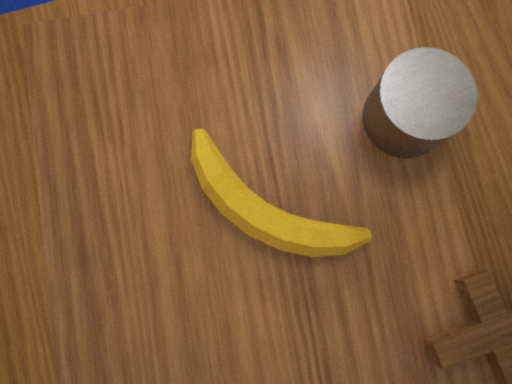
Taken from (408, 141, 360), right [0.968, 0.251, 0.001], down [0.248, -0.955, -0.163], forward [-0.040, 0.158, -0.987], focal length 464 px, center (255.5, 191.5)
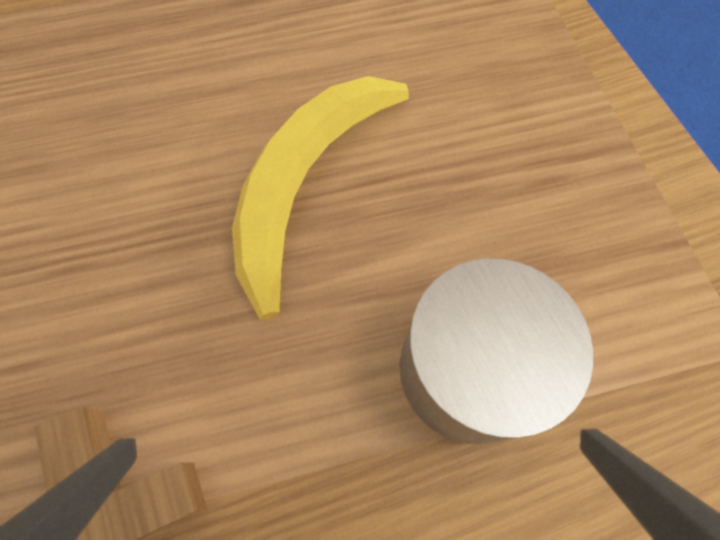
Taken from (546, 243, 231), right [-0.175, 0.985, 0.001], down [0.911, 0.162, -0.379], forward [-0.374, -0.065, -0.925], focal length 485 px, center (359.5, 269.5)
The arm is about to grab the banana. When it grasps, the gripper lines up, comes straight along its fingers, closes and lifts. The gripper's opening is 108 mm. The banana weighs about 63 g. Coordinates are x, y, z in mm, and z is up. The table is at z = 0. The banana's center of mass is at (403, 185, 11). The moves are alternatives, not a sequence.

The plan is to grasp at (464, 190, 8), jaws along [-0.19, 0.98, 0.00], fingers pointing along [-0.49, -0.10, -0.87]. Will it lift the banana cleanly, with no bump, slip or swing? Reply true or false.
false

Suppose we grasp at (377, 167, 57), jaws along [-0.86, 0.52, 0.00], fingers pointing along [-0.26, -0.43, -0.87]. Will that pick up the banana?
No
